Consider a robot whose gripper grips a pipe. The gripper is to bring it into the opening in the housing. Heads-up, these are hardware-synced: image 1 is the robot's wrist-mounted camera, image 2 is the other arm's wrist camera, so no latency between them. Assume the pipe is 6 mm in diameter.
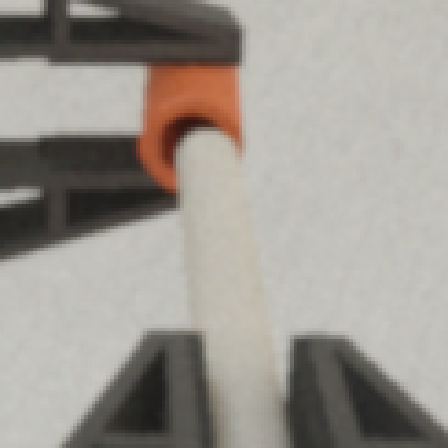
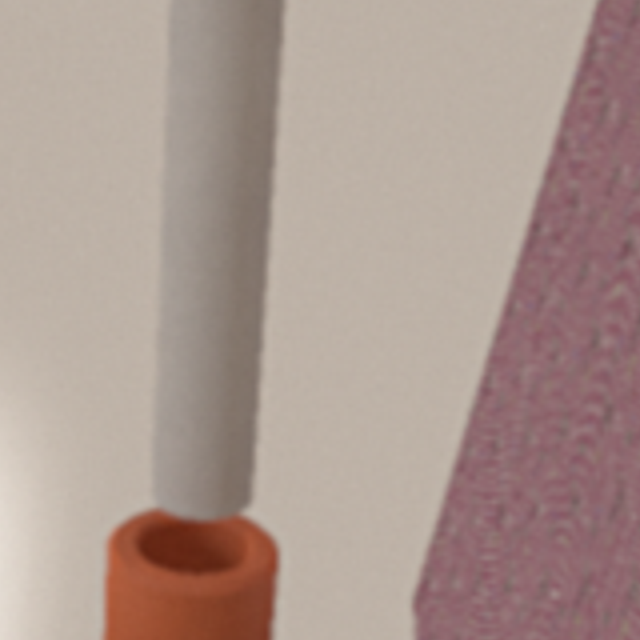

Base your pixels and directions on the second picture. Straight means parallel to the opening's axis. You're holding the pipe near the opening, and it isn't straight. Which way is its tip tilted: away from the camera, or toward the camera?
toward
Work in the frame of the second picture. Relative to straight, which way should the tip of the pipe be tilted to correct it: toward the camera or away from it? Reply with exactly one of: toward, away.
away
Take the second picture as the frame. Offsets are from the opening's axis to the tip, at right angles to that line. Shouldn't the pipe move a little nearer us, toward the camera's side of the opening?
Yes
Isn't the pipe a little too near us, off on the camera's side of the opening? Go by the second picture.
No
